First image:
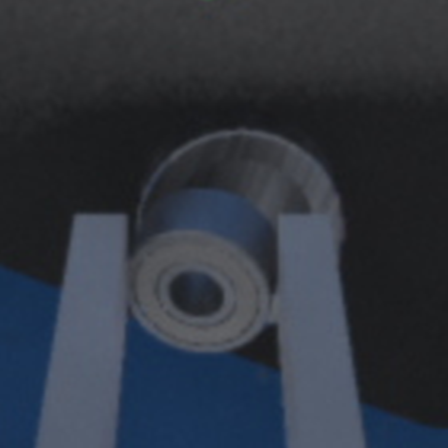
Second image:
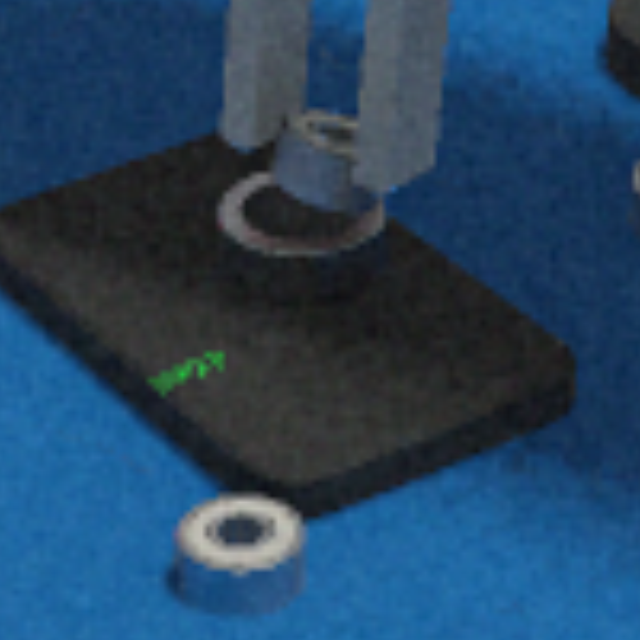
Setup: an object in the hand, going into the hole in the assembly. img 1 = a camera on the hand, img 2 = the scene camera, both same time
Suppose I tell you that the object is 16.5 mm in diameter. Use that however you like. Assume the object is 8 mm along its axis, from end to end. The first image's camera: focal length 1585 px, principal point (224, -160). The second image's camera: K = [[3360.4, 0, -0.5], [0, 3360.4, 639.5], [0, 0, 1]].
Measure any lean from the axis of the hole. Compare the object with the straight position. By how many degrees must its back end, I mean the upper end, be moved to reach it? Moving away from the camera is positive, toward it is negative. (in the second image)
-8°
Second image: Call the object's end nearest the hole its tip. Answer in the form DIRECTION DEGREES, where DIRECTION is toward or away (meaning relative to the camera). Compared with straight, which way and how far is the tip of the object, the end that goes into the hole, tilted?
toward 8
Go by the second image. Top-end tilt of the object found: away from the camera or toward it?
The top end is tilted 8° away from the camera.
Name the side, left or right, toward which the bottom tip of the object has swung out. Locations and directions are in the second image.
left
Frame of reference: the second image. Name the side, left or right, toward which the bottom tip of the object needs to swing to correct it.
right
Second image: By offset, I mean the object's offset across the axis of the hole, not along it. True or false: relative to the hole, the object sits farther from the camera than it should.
False
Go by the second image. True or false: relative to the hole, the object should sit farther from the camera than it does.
True
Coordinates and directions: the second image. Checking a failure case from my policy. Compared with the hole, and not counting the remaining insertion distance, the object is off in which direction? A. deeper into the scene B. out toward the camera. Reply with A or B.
B
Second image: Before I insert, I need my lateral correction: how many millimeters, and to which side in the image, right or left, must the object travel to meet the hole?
3 mm, left
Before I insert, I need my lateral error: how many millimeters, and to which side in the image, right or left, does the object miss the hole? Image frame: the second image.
3 mm, right
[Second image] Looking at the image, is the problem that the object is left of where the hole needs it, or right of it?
It's right of it.
